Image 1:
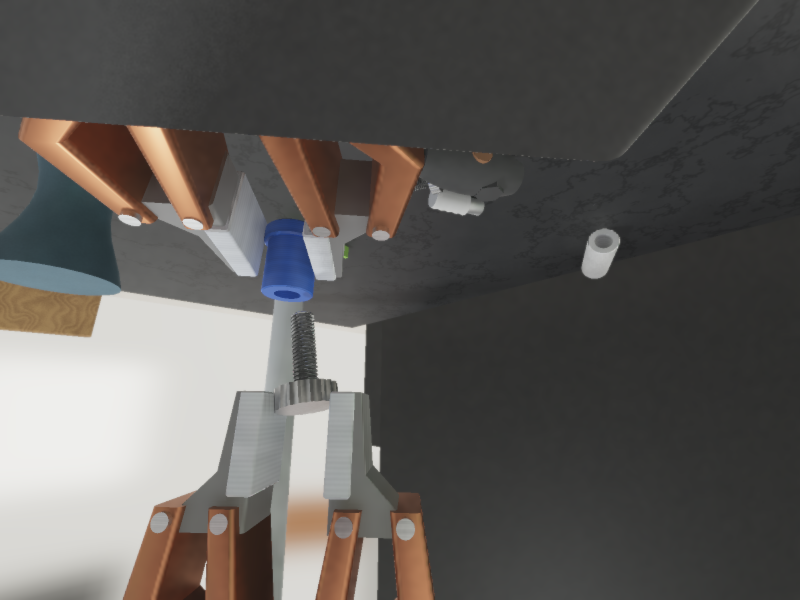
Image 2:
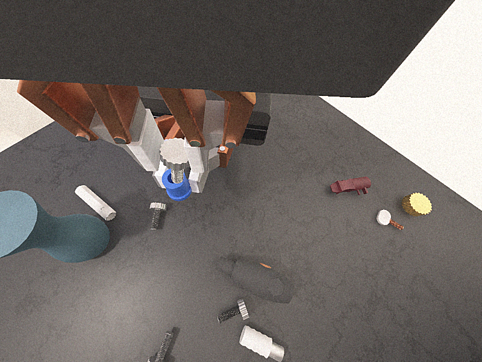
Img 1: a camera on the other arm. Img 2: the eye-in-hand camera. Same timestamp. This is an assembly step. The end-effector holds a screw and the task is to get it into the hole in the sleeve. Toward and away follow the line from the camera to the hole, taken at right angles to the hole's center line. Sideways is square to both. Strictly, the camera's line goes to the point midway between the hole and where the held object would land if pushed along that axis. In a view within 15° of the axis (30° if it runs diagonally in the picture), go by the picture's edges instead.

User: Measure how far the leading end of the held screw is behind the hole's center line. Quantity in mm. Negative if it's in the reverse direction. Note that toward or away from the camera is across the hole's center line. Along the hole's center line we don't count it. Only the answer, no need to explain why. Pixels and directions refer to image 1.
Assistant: 1.9
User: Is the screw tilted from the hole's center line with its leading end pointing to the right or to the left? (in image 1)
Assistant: Left
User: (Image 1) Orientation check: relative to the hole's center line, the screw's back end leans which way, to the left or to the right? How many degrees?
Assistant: Right, 8°
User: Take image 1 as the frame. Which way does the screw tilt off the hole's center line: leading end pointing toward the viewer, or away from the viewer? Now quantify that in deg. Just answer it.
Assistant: Away, 11°
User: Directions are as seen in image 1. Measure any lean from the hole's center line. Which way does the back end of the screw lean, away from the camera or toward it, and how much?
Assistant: Toward the camera, 11 degrees.
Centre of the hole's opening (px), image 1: [287, 294]
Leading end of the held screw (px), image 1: [302, 315]
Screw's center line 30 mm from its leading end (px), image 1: [307, 404]
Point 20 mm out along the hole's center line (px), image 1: [280, 353]
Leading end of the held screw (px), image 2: [177, 178]
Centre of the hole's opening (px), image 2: [173, 177]
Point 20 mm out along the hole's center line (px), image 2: [166, 164]
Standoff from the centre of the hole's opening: 6.4 mm
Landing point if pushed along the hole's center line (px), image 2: [179, 182]
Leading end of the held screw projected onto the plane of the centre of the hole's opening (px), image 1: [304, 298]
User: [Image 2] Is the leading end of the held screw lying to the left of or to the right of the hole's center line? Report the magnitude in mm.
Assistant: Right, 2.1 mm
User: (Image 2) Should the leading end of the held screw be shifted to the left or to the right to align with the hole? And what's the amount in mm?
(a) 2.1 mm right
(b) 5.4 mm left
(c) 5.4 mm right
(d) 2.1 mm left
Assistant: d
